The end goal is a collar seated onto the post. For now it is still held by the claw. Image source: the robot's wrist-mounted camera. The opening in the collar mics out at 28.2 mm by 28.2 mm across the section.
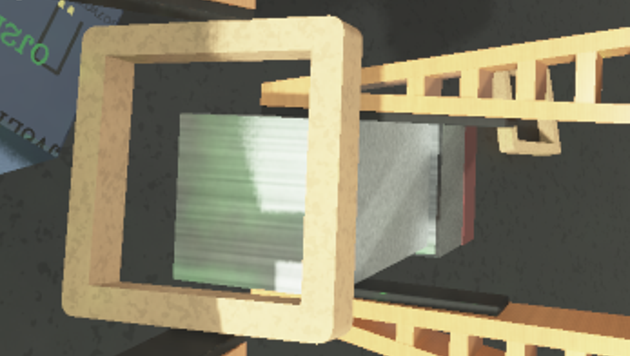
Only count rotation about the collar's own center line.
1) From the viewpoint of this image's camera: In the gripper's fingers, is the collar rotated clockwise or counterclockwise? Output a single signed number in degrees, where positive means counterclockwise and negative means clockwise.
2

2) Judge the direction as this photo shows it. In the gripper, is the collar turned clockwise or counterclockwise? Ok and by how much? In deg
2° counterclockwise

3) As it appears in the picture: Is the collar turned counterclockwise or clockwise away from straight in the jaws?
counterclockwise
